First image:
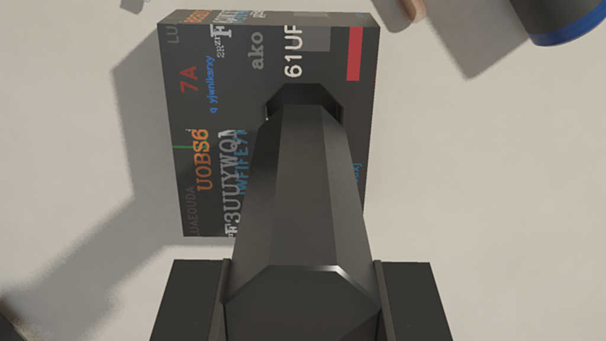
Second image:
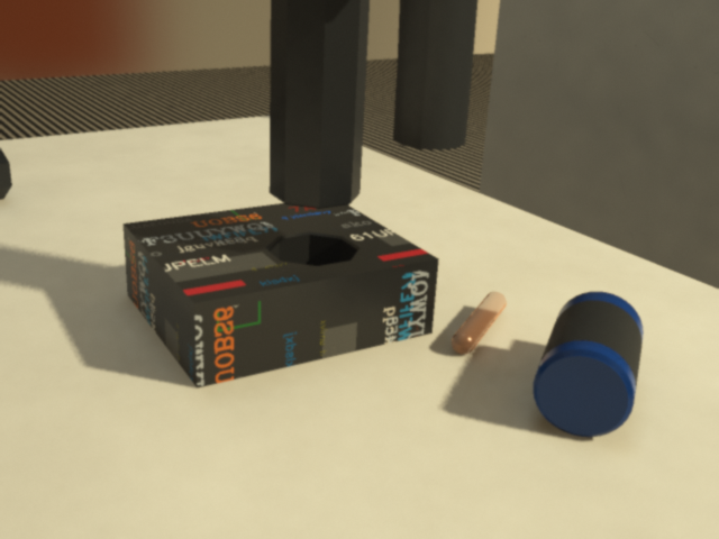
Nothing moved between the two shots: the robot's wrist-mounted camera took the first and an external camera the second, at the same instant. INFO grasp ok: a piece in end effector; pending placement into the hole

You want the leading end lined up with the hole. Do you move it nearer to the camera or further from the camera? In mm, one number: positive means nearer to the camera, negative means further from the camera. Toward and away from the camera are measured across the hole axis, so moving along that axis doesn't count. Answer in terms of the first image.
-0.3
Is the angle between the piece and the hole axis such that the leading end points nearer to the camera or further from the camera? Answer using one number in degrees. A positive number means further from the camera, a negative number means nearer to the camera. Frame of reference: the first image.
0
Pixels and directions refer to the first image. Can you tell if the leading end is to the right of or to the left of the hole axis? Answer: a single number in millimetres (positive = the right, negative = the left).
-0.1
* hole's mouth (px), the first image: x=301, y=123
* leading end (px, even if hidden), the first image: x=301, y=144
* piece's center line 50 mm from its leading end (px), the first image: x=301, y=204
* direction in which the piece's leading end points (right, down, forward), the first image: [0.00, -0.47, 0.88]
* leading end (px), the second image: x=315, y=194
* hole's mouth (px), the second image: x=313, y=248
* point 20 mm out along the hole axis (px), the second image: x=314, y=207
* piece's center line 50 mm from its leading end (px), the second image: x=318, y=83
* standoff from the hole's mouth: 25.7 mm
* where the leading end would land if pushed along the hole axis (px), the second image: x=313, y=247
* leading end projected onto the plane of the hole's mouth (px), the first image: x=301, y=122
